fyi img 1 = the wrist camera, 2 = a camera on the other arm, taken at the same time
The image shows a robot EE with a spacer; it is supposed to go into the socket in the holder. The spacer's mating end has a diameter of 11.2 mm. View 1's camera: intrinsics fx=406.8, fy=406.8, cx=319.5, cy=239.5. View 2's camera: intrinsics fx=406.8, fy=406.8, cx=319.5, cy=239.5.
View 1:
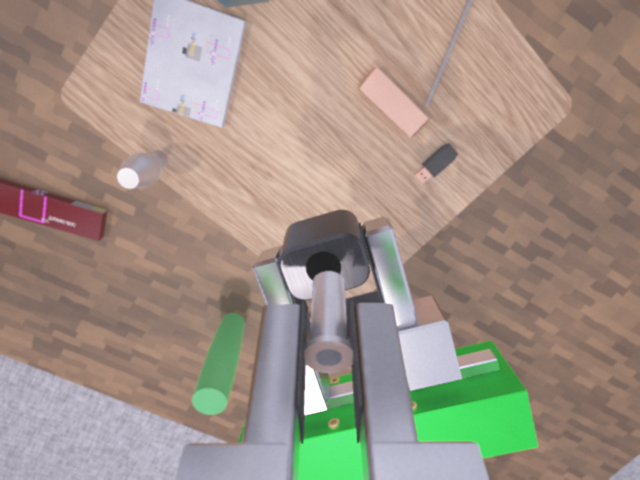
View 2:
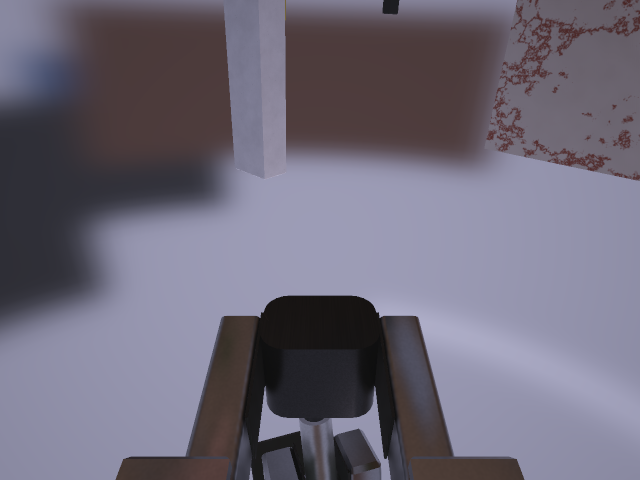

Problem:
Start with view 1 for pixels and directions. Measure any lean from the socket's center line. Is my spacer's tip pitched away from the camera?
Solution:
No.

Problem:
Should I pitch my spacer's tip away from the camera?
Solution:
Yes.

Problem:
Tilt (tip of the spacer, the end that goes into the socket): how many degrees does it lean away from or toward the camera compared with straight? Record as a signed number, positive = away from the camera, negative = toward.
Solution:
-14.8°

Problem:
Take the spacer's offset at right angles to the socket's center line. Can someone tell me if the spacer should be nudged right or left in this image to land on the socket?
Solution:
It should be nudged left.

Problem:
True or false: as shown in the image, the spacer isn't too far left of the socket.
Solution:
True

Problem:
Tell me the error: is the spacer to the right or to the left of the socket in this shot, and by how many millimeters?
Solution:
To the right, 2 millimeters

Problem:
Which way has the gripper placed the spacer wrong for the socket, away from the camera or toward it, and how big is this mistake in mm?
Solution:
Toward the camera, 1 mm.

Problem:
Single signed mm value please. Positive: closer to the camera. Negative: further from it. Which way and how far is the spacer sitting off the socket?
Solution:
1

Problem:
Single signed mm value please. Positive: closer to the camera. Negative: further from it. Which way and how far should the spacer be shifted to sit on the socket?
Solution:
-1
